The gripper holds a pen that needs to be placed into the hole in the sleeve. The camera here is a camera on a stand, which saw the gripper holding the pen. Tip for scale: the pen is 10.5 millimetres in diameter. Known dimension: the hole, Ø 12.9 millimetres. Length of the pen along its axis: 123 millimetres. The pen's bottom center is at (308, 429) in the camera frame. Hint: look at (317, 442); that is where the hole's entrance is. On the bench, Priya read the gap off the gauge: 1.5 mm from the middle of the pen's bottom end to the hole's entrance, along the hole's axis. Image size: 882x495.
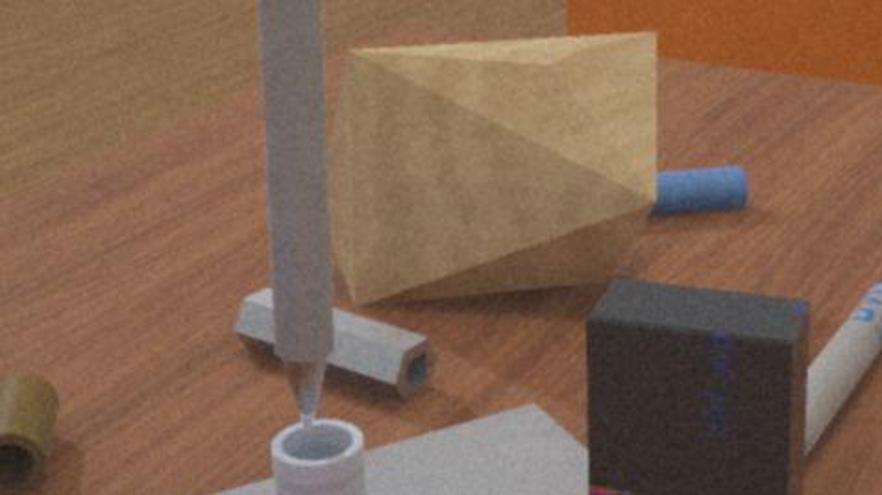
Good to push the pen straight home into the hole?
Not yet. Shift the pen 1.5 mm right and 2.1 mm toward the camera. Then guide it straight in.
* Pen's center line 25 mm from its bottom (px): (302, 305)
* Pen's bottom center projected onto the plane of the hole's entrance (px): (308, 437)
